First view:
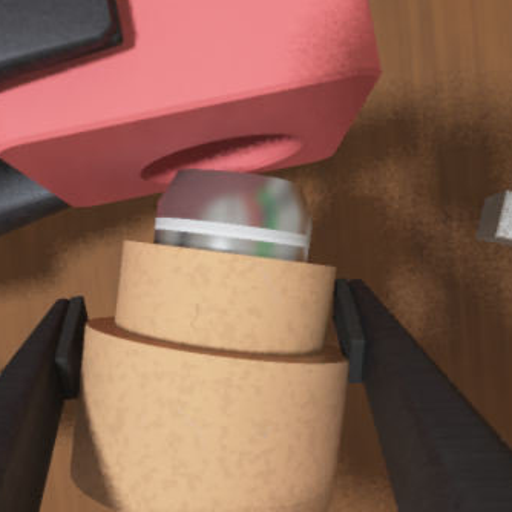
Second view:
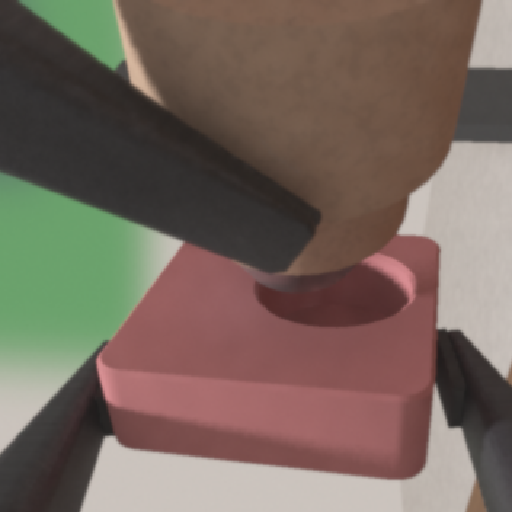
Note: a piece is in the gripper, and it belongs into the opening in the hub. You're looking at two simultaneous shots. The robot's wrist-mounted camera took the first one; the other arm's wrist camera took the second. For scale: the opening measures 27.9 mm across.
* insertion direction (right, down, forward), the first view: [-0.18, -0.98, 0.00]
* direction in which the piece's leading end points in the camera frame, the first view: [0.12, -0.99, -0.11]
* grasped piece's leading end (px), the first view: [239, 179]
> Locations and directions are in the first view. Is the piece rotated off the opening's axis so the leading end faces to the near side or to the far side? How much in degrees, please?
near side, 4.7°
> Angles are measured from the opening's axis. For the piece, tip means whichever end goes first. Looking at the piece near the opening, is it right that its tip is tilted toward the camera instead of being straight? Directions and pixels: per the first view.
Yes
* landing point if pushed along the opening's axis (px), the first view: [233, 149]
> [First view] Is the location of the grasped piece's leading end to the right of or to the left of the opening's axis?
right
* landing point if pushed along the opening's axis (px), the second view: [299, 275]
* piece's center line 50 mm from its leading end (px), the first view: [202, 465]
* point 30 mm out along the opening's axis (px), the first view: [251, 325]
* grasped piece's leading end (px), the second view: [298, 250]
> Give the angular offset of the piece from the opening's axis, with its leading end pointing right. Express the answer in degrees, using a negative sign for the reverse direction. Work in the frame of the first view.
+18.2
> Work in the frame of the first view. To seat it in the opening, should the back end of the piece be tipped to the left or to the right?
right
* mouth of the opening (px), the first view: [221, 160]
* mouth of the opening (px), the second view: [334, 283]
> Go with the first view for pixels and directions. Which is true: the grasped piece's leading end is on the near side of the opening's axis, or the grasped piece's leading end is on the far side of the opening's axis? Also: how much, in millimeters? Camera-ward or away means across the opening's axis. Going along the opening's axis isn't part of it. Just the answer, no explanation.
near side, 6.9 mm
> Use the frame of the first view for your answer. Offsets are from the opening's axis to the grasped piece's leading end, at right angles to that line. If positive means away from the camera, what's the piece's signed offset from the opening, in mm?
-6.9 mm
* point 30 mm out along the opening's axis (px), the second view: [334, 113]
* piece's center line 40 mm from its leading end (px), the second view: [297, 32]
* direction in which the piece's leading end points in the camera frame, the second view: [0.03, 0.59, 0.81]
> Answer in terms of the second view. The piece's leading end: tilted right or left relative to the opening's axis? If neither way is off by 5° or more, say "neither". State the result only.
neither
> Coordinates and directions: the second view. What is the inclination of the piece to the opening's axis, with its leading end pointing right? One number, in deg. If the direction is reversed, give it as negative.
-1.8
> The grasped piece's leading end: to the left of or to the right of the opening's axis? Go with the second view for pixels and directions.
left
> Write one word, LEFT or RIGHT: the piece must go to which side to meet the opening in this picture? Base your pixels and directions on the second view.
RIGHT
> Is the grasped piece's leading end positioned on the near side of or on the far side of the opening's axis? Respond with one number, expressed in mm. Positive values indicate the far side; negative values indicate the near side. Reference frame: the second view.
+3.5
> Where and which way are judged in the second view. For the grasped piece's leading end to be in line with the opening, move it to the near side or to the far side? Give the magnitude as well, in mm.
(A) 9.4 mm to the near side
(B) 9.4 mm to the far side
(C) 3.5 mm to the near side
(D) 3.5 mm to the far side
C
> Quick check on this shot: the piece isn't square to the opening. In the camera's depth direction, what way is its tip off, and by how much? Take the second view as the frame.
Away from the camera, 18.7°
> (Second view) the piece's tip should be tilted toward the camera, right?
yes
